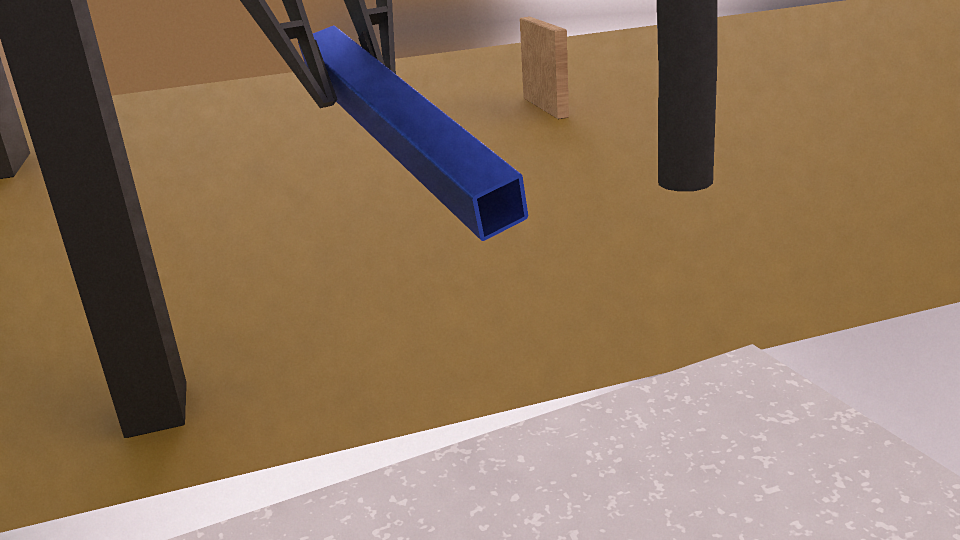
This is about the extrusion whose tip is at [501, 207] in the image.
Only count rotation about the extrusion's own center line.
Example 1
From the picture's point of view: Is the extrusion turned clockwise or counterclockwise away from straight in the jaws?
Counterclockwise

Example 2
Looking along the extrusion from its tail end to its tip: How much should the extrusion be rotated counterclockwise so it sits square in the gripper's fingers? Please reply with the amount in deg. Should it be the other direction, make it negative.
13
